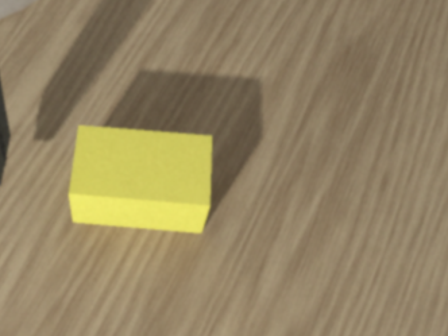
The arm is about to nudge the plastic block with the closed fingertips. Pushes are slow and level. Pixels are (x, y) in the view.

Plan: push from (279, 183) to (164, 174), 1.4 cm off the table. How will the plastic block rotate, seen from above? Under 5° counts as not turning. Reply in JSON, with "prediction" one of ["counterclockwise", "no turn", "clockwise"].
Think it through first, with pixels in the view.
In the view, it goes mostly left.
The center of mass is at (140, 180). Projected to the push's height, it's at (141, 172).
The push's line passes through the center of mass.
Pushing left, through the center of mass, slides it with almost no turn.
Answer: {"prediction": "no turn"}
